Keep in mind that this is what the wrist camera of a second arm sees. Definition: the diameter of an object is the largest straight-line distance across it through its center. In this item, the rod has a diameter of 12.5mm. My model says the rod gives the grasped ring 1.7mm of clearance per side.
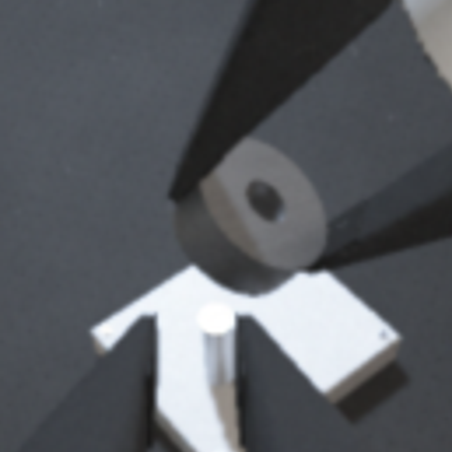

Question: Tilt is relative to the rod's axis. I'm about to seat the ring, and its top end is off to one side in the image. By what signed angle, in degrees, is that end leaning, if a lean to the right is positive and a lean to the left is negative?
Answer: 34°

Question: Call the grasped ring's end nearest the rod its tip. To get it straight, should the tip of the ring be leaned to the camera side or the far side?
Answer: Lean it 5° to the camera side.

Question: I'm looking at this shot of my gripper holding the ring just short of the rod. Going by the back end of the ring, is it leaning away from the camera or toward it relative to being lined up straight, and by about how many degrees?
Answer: Toward the camera, 5°

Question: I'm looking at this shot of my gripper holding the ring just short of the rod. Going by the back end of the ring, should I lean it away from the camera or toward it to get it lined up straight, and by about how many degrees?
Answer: Away from the camera, 5°

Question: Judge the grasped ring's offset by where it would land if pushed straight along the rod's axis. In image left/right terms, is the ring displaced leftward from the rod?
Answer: No
